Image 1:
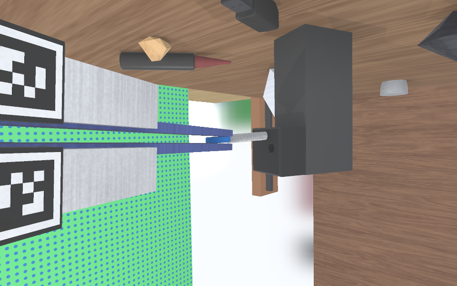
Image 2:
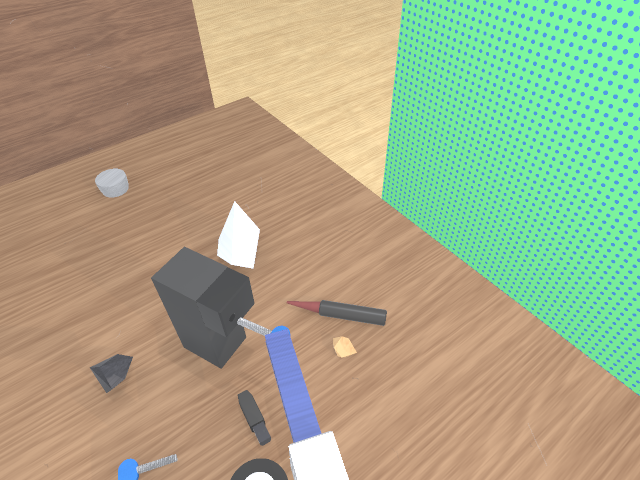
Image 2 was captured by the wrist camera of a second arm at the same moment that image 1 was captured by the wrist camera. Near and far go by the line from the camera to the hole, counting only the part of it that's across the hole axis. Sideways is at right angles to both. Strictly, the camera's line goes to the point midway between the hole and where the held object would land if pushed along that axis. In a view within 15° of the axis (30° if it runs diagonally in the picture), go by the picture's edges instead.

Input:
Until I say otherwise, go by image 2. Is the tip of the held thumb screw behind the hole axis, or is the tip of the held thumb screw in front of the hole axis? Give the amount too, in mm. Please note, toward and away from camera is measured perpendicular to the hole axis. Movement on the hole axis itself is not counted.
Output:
behind, 8 mm

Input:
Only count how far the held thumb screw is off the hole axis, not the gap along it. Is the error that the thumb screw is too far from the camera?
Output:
Yes

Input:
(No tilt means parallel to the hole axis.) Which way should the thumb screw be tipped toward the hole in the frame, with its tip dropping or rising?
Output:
rising

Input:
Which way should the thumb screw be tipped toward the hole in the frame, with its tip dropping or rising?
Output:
rising

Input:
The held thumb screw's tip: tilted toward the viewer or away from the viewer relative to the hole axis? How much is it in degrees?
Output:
away, 2°

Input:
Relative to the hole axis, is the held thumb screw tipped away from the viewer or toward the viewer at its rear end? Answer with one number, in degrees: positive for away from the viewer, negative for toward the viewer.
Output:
-2
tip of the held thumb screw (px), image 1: (265, 135)
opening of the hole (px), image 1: (271, 148)
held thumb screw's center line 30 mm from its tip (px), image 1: (218, 139)
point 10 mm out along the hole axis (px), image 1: (256, 149)
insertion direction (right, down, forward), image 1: [0.90, -0.03, 0.43]
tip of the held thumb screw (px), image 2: (239, 320)
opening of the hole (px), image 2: (232, 317)
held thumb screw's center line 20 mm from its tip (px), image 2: (265, 331)
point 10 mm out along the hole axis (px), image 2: (244, 324)
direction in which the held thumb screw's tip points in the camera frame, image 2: [-0.88, -0.30, 0.36]
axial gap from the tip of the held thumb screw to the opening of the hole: 1 mm
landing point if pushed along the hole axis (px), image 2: (237, 319)
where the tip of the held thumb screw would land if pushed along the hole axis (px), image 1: (267, 135)
